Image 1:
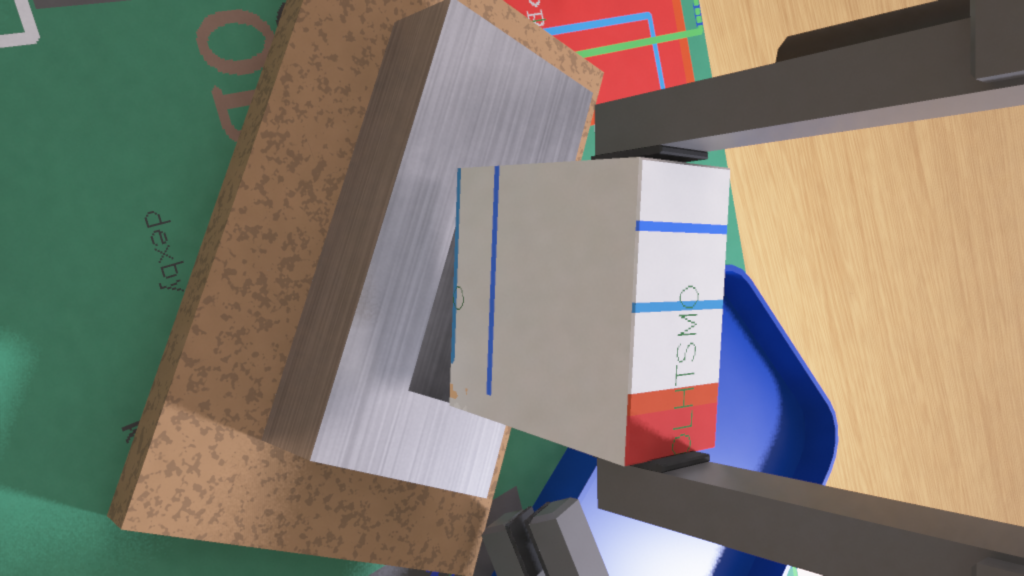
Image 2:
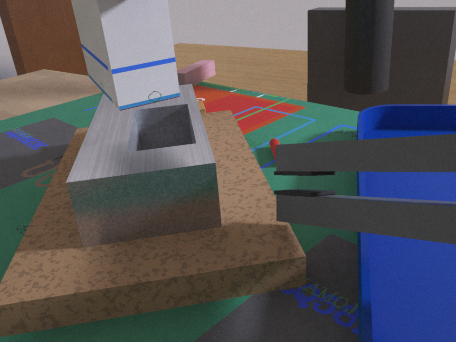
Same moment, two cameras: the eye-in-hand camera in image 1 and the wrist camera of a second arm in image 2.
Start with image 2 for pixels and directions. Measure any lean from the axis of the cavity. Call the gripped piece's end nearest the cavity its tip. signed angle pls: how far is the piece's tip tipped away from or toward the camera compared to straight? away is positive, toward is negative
+4°
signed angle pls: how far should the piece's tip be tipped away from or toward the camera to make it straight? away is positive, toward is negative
-4°
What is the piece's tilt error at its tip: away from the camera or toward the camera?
The tip is off by 4° away from the camera.
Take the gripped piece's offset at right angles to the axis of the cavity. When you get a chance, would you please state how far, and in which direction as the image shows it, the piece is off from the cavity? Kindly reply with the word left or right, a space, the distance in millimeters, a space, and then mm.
left 11.0 mm
